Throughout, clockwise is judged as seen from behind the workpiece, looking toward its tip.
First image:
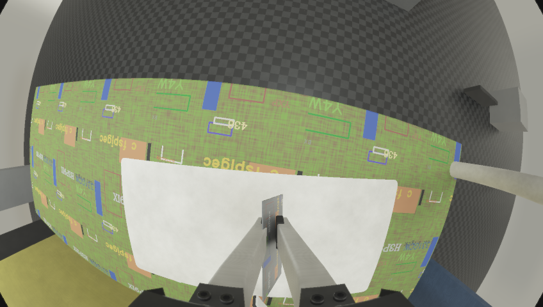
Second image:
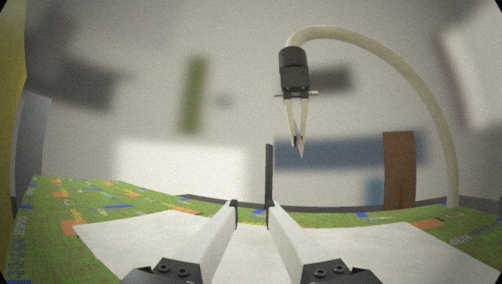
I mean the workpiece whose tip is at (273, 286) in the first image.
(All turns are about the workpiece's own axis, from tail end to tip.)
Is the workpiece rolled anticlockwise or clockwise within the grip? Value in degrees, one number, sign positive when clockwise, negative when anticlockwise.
18
